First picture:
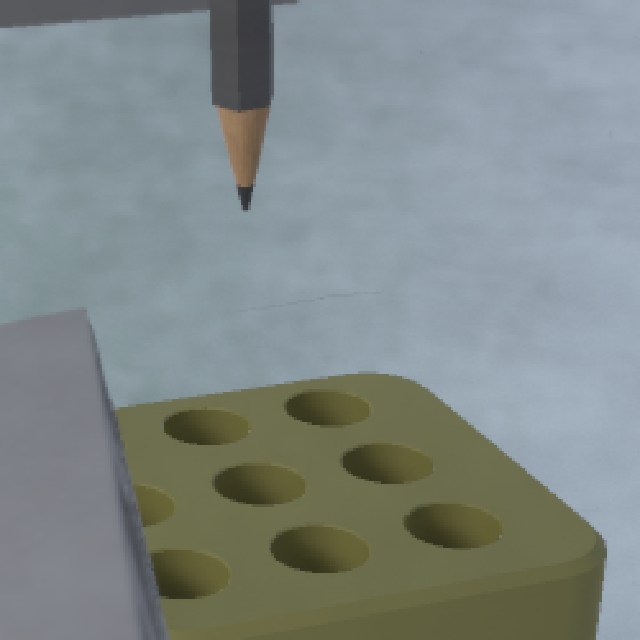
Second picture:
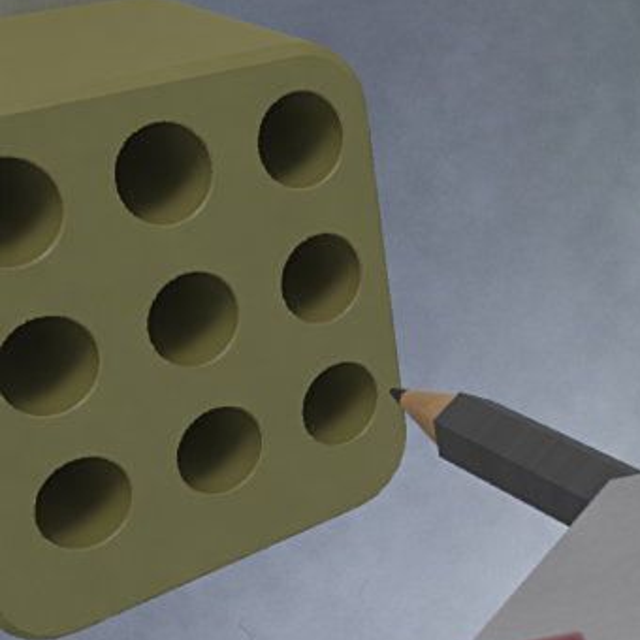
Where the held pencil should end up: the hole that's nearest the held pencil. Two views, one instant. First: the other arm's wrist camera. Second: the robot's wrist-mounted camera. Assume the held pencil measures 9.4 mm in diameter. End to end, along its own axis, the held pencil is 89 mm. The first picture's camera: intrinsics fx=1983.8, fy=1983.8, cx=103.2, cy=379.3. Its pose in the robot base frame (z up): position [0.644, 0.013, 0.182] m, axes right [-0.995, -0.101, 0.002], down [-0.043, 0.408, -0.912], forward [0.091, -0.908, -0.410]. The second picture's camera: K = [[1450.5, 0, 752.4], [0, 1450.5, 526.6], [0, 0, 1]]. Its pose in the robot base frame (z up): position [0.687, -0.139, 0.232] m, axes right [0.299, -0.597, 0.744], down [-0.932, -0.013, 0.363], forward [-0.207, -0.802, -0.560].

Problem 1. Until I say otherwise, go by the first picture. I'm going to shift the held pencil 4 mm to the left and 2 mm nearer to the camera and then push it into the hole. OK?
No. That move goes the wrong way. Tilt the held pencil's back end 3° to the right and 8° further from the camera, pivoting on its leading end. Move the held pencil 4 mm to the right and 2 mm nearer to the camera. Then slide it straight in.
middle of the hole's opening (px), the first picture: (259, 483)
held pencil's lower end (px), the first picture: (245, 209)
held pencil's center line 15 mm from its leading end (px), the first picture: (243, 114)
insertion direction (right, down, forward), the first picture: [0.00, 0.91, 0.41]
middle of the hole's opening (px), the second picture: (195, 320)
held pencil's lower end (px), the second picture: (392, 391)
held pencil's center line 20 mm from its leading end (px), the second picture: (477, 434)
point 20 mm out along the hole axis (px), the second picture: (272, 362)
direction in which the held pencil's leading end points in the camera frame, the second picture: [-0.67, -0.32, 0.67]
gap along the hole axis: 43 mm
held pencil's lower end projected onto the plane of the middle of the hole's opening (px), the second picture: (211, 298)
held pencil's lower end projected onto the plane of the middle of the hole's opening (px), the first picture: (237, 476)

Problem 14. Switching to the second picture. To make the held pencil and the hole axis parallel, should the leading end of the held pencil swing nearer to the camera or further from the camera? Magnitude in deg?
nearer, 8°

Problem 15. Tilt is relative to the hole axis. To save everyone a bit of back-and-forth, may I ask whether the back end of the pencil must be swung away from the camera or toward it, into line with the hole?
Away
